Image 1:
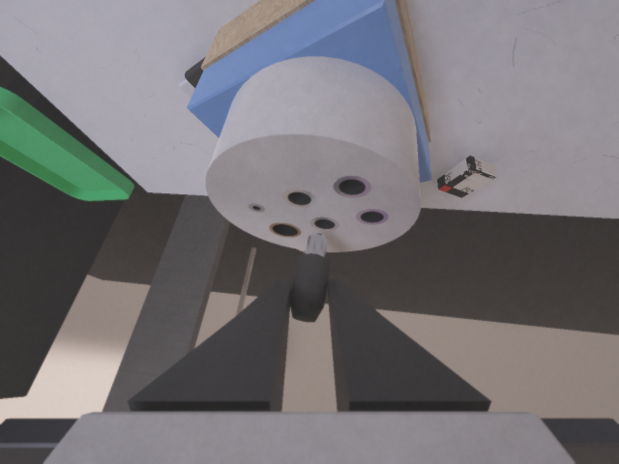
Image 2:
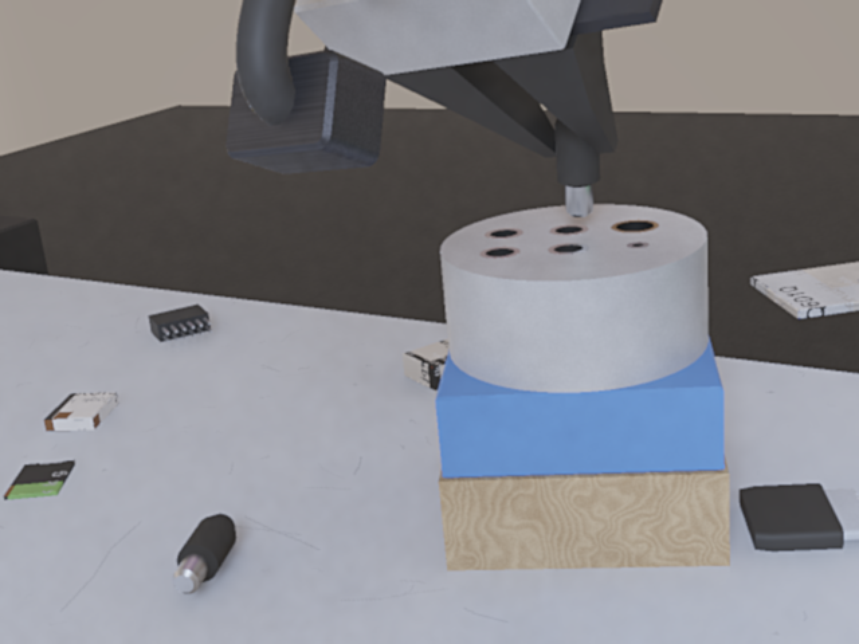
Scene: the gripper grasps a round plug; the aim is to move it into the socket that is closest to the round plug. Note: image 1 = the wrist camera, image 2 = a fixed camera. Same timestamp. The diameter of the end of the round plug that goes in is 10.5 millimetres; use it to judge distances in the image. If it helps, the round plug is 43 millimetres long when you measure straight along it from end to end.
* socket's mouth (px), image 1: [324, 224]
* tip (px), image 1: [318, 236]
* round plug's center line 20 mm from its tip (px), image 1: [312, 272]
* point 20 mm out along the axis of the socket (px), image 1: [320, 260]
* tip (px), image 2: [579, 214]
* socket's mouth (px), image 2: [568, 230]
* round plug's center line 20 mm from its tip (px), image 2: [578, 164]
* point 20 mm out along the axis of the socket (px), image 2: [566, 179]
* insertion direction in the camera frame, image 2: [0.09, 0.94, 0.34]
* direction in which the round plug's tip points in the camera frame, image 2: [0.09, 0.91, 0.41]
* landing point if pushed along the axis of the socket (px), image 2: [580, 227]
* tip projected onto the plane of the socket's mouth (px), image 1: [319, 227]
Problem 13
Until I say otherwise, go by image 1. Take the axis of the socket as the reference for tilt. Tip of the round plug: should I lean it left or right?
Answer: Left.
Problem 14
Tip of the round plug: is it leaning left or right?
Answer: Right.
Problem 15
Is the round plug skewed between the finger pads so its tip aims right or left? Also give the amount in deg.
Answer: 10 degrees right
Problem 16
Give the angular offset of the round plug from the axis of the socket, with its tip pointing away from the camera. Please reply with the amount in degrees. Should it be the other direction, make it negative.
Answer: 3
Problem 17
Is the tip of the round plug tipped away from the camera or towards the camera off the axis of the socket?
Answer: away
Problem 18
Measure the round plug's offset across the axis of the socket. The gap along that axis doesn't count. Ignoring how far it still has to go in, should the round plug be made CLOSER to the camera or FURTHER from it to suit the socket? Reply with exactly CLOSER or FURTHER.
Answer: CLOSER
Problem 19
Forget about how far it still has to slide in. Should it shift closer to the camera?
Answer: Yes
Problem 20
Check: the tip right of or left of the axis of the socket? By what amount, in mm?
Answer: 2 mm left
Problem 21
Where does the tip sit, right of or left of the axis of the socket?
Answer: left
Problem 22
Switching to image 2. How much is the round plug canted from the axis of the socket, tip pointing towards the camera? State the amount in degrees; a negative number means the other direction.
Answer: -4
